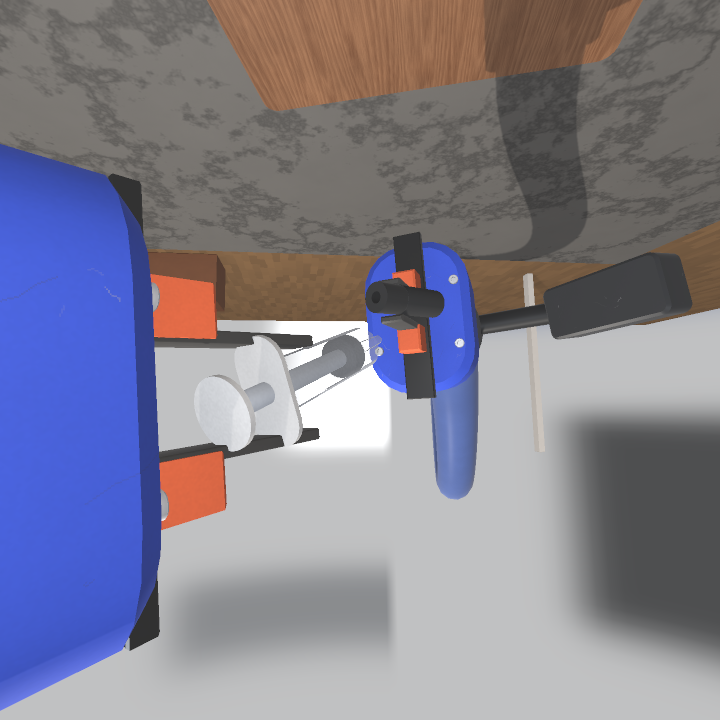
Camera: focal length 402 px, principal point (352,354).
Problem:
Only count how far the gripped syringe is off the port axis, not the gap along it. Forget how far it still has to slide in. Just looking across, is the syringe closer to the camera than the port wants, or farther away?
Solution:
closer
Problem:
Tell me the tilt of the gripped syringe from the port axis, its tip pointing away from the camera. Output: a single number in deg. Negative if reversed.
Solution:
19
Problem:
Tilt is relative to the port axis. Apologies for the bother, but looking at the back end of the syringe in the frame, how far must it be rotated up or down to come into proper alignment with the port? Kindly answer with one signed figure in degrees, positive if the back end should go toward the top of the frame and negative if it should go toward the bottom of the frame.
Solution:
+12°
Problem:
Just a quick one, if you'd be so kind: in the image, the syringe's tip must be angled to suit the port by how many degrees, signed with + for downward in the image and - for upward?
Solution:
+12°
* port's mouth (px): (375,297)
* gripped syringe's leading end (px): (378,339)
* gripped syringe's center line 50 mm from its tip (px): (301,376)
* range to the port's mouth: 16.4 cm
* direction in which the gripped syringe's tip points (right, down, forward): [0.50, -0.24, 0.83]
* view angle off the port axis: 46°
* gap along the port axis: 2.4 mm
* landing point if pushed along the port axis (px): (382,339)
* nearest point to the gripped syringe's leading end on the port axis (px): (371,296)
